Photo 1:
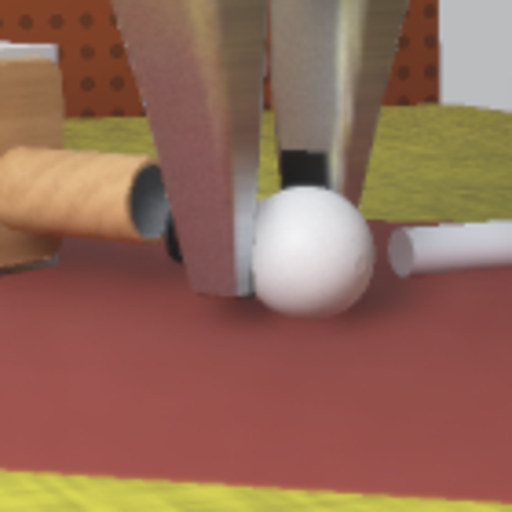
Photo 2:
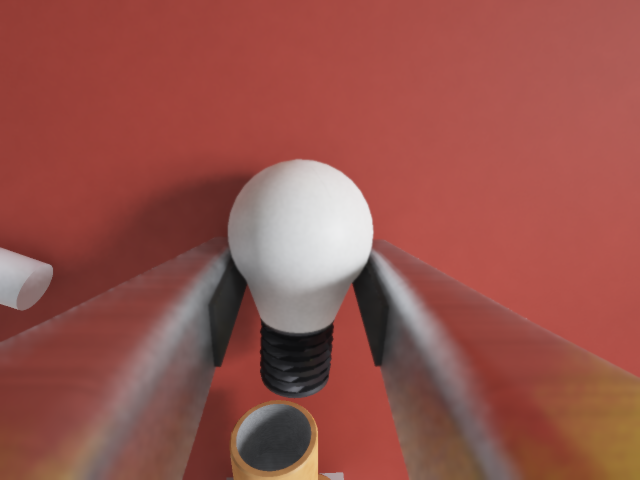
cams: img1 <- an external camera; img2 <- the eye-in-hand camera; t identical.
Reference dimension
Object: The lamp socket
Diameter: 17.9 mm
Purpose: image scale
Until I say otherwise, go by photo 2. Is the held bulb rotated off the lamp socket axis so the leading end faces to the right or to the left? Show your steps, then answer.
Leading end at (295, 374)
50 mm back along its center line: (304, 162)
If it were straight, that would be at (288, 164)
The difference has a component of 16.8 px to the right
At about 5.22 px/mm, that's 16.8 / 5.22 = 3.2 mm
Its tail end leans asin(3.2 / 50) = 4° that way, so its leading end points to the left
Final answer: Left
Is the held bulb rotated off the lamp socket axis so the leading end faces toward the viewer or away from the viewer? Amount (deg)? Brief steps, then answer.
Leading end at (295, 374)
50 mm back along its center line: (304, 162)
If it were straight, that would be at (288, 164)
The difference has a component of 2.8 px away from the viewer
At about 0.9 px/mm, that's 2.8 / 0.9 = 3.1 mm
Its tail end leans asin(3.1 / 50) = 4° that way, so its leading end points toward the viewer
Final answer: Toward, 4°
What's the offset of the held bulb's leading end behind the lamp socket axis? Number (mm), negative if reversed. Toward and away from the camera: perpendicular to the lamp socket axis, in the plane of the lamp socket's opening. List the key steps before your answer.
Photo 2: leading end at (295, 374), lamp socket at (274, 434)
Photo 1: leading end at (185, 228), lamp socket at (153, 201)
Let g be the gap along the axis, d the offset away from photo 2's camera, and s the offset to the right in photo 2
s ≈ 5.7 mm
In photo 2 it looks 11.8 mm out along the axis: 0.63 g + 0.78 d - 0.04 s = 11.8
In photo 1 it looks 5.7 mm across the axis (down is positive): 0.97 d + 0.24 s = 5.7
Solving: g = 13.6 mm, d = 4.5 mm
Final answer: +4.5
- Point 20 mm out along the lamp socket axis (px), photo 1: (220, 207)
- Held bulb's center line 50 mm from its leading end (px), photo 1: (359, 264)
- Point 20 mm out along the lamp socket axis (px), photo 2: (269, 368)
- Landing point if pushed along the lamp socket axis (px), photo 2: (296, 416)
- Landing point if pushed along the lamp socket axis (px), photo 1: (139, 223)
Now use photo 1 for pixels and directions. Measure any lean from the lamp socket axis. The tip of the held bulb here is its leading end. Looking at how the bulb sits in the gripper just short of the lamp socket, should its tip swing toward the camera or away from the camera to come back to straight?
Its tip should swing 3° toward the camera.
